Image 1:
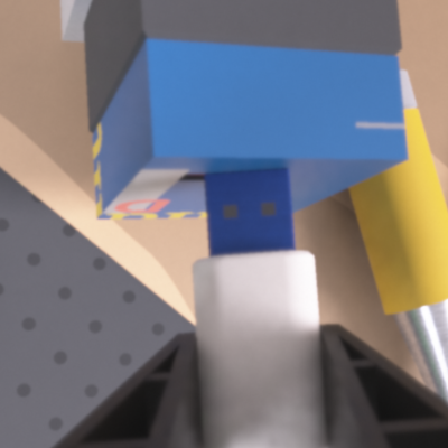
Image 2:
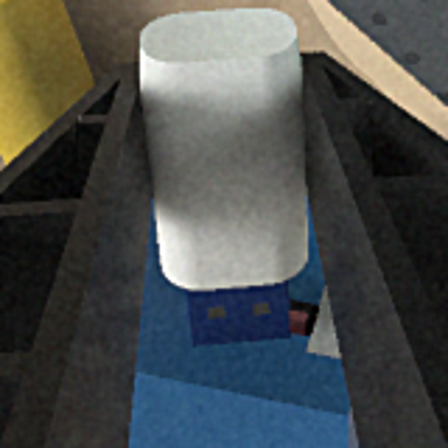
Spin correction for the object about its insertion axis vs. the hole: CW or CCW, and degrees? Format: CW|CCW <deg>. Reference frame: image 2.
CW 19

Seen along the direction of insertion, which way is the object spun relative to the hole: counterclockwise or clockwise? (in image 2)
It's spun counterclockwise.

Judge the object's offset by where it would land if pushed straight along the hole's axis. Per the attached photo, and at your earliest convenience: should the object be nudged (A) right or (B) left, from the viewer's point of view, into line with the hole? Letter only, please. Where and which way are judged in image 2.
A

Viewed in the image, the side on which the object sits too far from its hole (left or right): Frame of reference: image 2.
Left

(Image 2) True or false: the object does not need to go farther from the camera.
False

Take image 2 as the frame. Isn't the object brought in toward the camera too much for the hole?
Yes
